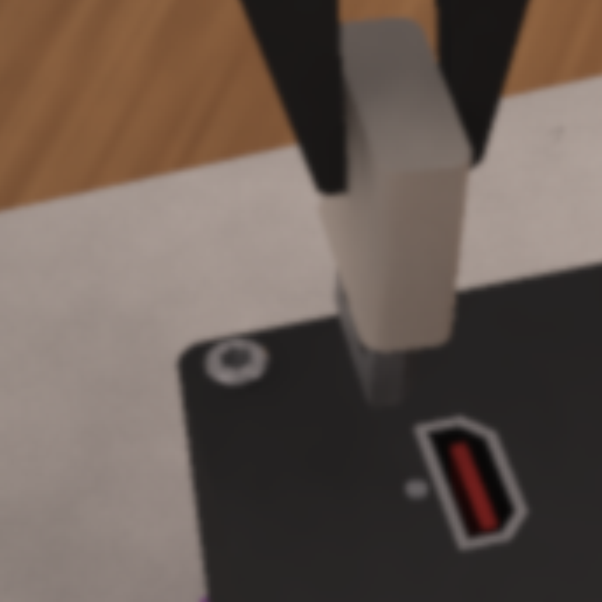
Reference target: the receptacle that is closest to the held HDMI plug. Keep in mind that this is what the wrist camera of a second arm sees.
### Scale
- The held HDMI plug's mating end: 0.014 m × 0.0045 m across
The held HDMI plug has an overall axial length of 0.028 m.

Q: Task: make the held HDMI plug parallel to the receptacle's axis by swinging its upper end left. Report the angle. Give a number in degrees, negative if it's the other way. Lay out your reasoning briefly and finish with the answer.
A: Leading end at [376, 352]
20 mm back along its center line: [392, 175]
If it were straight, that would be at [366, 171]
The difference has a component of 25.5 px right
At about 12.11 px/mm, that's 25.5 / 12.11 = 2.1 mm
Its upper end leans asin(2.1 / 20) = 6° that way, so its leading end points left
=> 6
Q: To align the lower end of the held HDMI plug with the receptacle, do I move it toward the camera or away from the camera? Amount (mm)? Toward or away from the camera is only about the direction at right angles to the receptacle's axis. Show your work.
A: Leading end at [376, 352], receptacle at [473, 479]
Gap along the axis ≈ 14.6 mm
Pushed straight in, it lands at [382, 469]
Its miss has a component of 13.1 px away from the camera
Scale that way ≈ 7.64 px/mm
Offset = 13.1 / 7.64 = 1.7 mm
=> toward, 1.7 mm
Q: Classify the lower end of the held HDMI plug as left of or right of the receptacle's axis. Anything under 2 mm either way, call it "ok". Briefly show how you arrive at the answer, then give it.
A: Leading end at [376, 352], receptacle at [473, 479]
Gap along the axis ≈ 14.6 mm
Pushed straight in, it lands at [382, 469]
Its miss has a component of 91.0 px left
Scale that way ≈ 10.86 px/mm
Offset = 91.0 / 10.86 = 8.4 mm
=> left
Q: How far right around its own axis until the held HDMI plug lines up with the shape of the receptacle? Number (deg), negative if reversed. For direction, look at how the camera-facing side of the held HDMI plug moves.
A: 1
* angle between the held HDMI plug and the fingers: 6 degrees
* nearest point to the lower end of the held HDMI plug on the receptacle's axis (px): [471, 361]
